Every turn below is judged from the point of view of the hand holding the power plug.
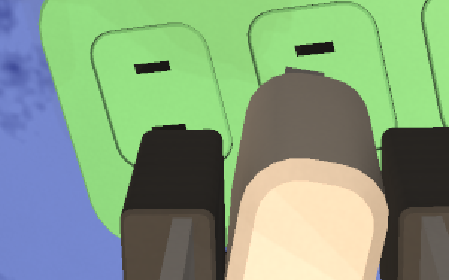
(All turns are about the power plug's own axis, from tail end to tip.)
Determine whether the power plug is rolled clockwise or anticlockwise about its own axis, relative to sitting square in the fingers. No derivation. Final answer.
clockwise
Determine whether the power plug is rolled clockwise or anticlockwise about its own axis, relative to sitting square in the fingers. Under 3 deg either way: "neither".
clockwise
